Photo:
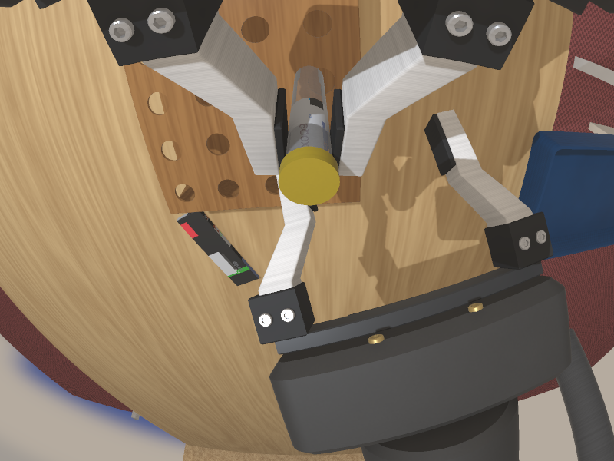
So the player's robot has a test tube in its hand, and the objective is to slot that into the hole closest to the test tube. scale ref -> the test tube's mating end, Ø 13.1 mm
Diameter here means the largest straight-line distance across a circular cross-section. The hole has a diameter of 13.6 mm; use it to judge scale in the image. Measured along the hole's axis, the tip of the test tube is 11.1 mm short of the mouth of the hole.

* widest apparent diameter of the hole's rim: 28 px
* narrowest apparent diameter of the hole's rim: 26 px
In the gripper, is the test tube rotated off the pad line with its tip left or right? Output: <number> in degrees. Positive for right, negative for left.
0
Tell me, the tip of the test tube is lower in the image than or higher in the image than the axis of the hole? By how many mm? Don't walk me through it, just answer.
3.8 mm higher
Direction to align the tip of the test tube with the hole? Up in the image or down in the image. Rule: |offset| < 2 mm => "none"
down
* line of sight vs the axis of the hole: 12°
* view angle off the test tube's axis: 20°
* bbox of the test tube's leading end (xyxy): [296, 66, 321, 89]
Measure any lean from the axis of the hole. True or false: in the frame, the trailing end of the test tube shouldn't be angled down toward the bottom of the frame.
True
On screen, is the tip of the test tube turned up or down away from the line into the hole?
up
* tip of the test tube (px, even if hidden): (308, 78)
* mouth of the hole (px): (321, 81)
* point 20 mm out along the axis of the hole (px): (323, 90)
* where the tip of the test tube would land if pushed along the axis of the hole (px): (309, 73)
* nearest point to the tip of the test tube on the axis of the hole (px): (322, 86)
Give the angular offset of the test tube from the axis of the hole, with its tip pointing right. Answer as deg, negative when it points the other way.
0
